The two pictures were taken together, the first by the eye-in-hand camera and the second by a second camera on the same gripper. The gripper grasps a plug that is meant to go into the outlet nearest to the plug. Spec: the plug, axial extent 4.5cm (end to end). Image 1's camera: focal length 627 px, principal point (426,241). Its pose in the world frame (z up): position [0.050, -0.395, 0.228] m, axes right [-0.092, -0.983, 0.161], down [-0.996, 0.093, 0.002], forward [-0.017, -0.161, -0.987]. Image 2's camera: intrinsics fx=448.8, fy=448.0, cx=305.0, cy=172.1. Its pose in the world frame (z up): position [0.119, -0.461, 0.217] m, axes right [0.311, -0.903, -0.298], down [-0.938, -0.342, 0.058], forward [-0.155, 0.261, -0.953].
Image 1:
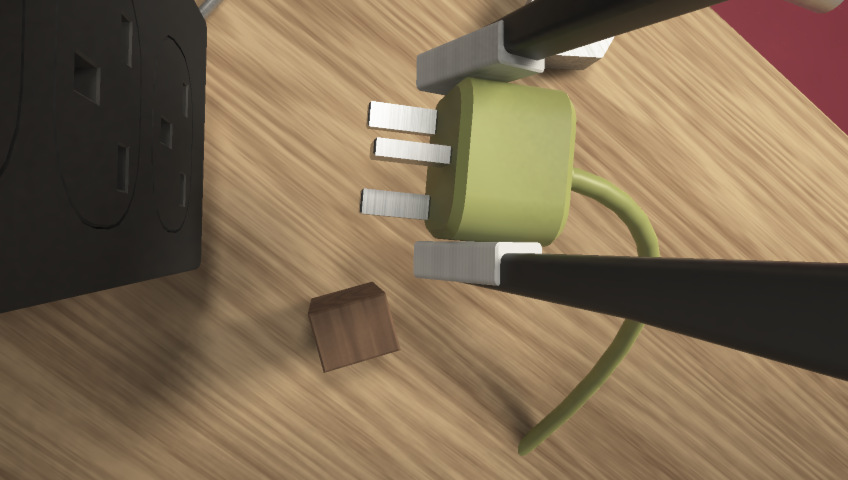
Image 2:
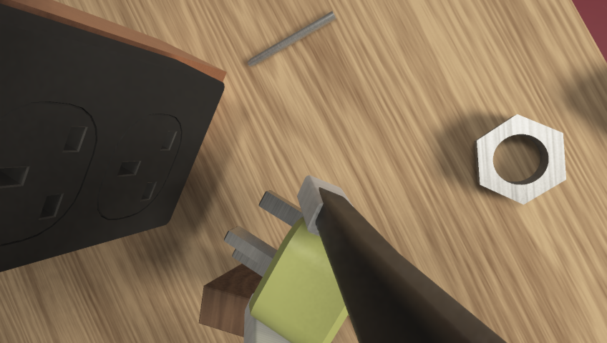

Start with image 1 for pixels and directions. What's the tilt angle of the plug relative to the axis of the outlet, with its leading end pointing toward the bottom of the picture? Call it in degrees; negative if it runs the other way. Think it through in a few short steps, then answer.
Leading end at (368,152)
30 mm back along its center line: (488,166)
If it were straight, that would be at (490,158)
The difference has a component of 8.2 px toward the bottom of the picture
At about 4.08 px/mm, that's 8.2 / 4.08 = 2.0 mm
Its rear end leans asin(2.0 / 30) = 4° that way, so its leading end points toward the top of the picture
Final answer: -4

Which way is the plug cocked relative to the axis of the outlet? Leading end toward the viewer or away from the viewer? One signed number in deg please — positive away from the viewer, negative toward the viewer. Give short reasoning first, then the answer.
If it were straight, the plug would be seen about 94° from end-on
It's seen about 96° from end-on
Its rear end leans 96 - 94 = 2° away from the viewer, so its leading end points toward the viewer
Final answer: -2
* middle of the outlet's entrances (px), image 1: (174,137)
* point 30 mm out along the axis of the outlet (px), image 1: (308,144)
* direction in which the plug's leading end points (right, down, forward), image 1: [-0.97, -0.09, -0.21]
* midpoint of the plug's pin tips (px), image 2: (239,227)
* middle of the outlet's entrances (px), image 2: (143,167)
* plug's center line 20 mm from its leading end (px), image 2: (288,259)
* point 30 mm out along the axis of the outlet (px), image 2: (208,205)
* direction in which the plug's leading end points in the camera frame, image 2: [-0.85, -0.50, 0.19]
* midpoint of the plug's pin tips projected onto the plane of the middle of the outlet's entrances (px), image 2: (141,170)
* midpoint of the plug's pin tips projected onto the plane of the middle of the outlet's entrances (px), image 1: (174,143)
